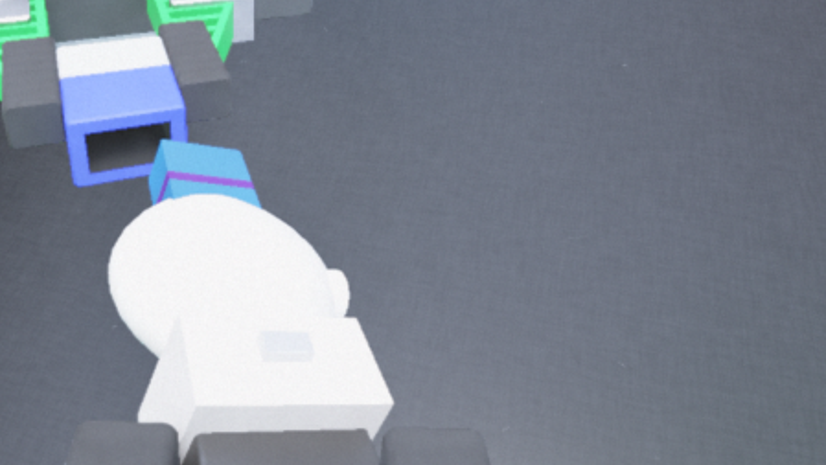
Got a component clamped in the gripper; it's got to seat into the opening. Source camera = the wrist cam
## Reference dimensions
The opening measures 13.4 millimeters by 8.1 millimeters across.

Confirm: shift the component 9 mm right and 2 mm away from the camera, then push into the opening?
Not yet. That move goes the wrong way. Swing the component's tail end 2 degrees right and 3 degrees away from the camera, pivoting on its tip. Twist it 19 degrees counterclockwise, as seen from its tail end. Shift the component 9 mm left and 2 mm away from the camera. Then slide it straight in.

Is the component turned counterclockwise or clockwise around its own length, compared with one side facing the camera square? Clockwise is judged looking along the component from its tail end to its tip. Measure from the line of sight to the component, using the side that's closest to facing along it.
Clockwise
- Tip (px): (194, 163)
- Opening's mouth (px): (130, 147)
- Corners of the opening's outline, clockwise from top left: (83, 133), (170, 120), (173, 160), (89, 174)
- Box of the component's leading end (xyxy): [150, 139, 237, 185]
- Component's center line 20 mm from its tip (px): (219, 256)
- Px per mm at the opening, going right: 6.5
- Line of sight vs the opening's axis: 38 degrees
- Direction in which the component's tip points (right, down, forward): [-0.28, -0.50, 0.82]
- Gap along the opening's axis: 10 mm
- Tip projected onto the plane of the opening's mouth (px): (181, 124)
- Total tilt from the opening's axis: 4 degrees
